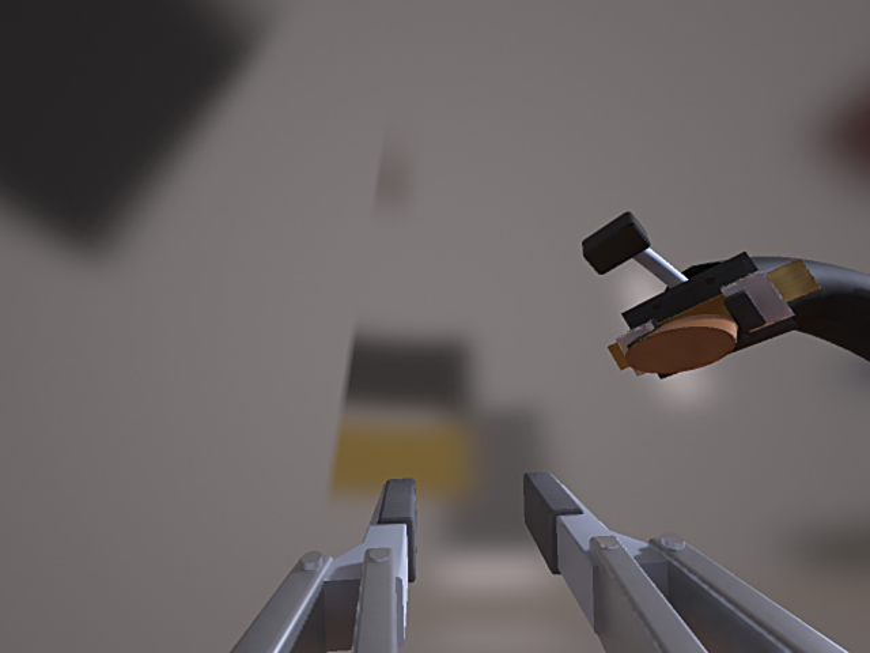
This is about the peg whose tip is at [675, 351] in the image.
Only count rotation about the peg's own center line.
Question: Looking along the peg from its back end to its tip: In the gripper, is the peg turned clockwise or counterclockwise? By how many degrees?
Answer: Counterclockwise, 12°
